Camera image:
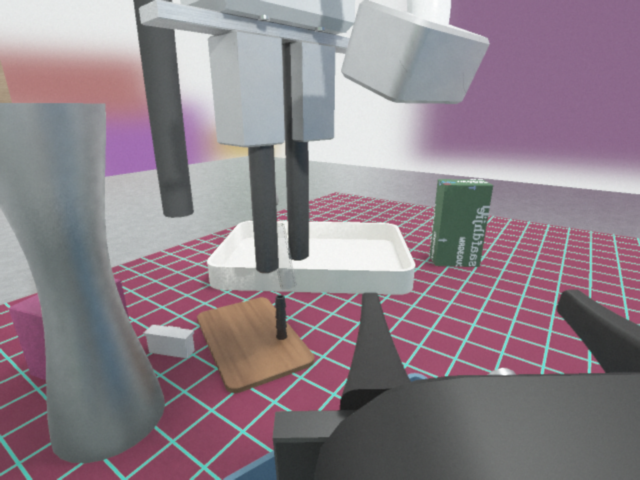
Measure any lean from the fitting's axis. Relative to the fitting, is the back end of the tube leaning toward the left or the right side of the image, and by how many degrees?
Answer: Toward the left side, 9 degrees
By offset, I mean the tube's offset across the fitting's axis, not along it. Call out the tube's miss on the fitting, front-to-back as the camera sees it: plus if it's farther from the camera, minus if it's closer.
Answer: -2.1 mm
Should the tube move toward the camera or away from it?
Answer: away
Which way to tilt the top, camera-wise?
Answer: Toward the camera.
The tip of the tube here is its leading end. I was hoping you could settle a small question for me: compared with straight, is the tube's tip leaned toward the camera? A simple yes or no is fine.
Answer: Yes
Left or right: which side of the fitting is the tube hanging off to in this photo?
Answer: right
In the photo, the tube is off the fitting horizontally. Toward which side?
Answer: The right side
